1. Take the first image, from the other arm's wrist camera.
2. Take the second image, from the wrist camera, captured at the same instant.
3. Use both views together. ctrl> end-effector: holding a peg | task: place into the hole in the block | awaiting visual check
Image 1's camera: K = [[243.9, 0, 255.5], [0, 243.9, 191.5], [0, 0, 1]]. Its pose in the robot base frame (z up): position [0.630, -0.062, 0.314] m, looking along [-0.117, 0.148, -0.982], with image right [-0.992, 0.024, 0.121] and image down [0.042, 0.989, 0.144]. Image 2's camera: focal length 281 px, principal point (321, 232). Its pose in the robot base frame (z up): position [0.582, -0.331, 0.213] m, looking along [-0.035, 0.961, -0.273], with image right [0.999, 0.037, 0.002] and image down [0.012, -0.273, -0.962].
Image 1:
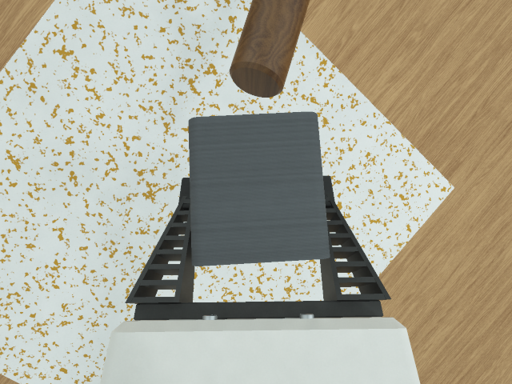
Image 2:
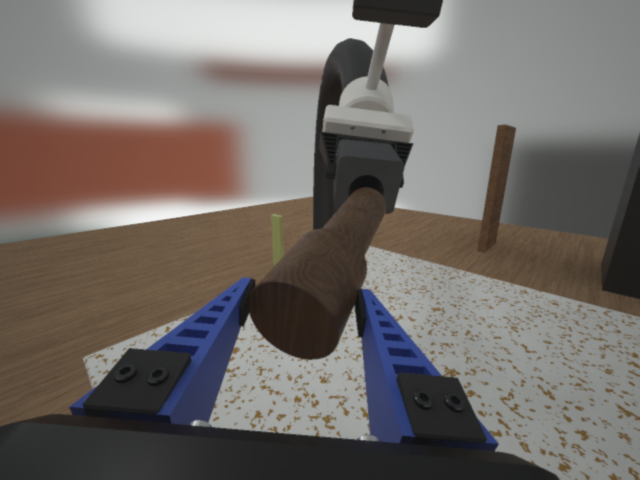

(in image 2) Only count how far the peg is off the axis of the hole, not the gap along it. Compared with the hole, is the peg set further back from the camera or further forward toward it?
Further forward
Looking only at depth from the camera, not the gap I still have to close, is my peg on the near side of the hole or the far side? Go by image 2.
It's on the near side.
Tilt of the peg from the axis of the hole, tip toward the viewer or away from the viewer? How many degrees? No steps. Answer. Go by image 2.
9° away
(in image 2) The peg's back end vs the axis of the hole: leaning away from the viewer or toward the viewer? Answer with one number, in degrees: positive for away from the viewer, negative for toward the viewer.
-9
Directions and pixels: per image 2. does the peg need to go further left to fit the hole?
no
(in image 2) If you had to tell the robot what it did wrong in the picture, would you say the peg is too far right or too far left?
I'd say it's too far left.
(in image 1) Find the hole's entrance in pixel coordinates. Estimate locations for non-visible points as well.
(254, 138)
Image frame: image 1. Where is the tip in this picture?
(255, 83)
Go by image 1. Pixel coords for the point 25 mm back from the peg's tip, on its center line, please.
(267, 44)
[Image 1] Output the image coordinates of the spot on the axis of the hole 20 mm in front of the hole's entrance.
(252, 103)
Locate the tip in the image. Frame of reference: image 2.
(367, 205)
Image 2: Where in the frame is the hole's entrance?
(365, 192)
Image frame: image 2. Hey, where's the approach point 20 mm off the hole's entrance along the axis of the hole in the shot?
(368, 201)
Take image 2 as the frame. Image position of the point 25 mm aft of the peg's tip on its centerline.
(359, 217)
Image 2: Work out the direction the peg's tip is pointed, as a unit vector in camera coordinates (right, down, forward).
[0.37, -0.44, 0.82]
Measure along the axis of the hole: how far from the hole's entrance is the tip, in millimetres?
31.1 mm
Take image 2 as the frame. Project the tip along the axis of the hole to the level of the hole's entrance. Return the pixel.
(363, 190)
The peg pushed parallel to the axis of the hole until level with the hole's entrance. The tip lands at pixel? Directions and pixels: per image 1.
(258, 137)
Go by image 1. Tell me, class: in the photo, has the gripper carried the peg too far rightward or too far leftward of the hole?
It has carried it too far rightward.
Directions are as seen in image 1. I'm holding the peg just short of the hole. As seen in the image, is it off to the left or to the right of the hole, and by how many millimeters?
To the right, 2.1 mm
